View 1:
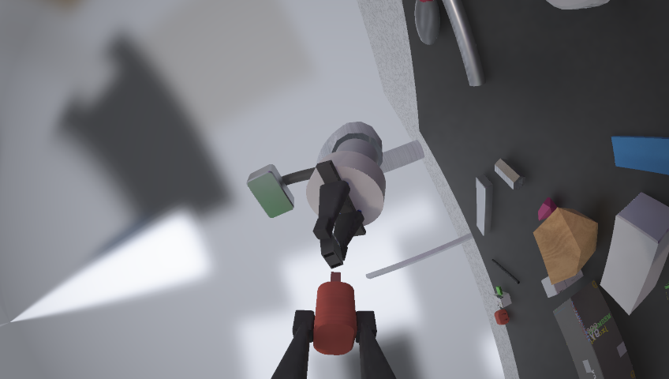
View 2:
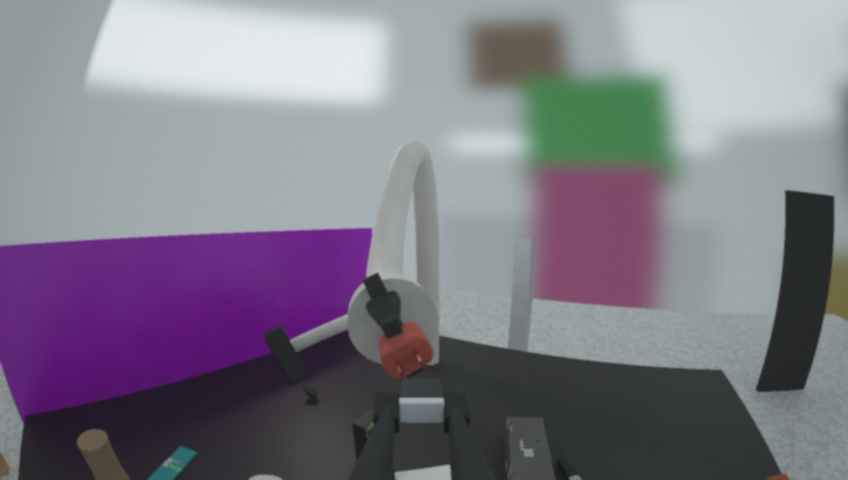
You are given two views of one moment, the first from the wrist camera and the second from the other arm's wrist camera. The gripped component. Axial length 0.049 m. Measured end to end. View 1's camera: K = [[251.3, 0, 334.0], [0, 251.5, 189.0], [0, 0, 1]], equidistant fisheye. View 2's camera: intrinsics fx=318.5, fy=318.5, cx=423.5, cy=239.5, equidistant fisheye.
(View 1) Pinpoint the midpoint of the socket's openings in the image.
[332, 260]
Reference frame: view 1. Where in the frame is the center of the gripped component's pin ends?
[335, 279]
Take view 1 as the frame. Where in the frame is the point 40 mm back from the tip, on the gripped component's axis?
[334, 327]
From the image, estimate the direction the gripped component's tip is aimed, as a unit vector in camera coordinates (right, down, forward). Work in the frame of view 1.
[0.01, -0.36, 0.93]
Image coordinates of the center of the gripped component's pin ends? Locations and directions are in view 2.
[413, 371]
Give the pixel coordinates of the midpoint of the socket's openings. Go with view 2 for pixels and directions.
[421, 387]
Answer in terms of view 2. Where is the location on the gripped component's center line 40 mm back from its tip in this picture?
[403, 345]
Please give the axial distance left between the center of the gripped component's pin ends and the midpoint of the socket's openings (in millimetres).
23 mm
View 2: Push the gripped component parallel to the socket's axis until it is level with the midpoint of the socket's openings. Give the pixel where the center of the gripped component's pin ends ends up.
[411, 390]
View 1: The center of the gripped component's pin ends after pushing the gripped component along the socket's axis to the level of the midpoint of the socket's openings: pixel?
[331, 255]
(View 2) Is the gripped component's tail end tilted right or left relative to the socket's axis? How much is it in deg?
left, 11 degrees
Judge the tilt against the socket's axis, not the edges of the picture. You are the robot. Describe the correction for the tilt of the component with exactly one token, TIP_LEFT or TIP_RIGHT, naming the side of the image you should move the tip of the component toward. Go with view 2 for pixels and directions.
TIP_LEFT
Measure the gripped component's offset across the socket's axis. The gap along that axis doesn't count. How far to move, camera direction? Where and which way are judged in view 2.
1 mm toward the camera.
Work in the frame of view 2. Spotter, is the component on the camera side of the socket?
No
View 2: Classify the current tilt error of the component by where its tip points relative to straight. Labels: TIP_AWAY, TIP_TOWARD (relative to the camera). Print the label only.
TIP_AWAY
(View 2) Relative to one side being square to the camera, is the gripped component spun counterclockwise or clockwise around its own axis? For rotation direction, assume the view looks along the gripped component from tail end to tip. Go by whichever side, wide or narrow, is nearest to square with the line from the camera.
clockwise
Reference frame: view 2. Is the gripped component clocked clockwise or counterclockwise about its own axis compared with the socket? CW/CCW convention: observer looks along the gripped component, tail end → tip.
clockwise
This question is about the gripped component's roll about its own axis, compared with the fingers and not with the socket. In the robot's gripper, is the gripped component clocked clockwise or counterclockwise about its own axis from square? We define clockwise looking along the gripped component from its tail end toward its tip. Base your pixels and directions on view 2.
clockwise
